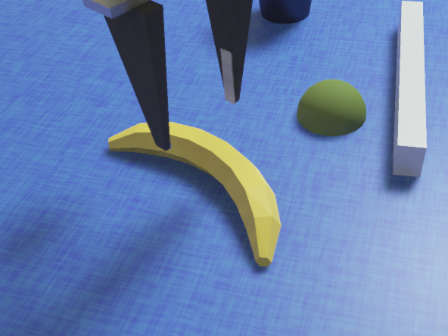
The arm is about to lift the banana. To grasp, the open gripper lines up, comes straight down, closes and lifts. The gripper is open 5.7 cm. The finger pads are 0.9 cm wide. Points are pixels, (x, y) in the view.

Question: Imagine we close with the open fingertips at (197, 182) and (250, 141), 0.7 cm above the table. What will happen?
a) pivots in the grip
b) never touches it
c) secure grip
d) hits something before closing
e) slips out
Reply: c
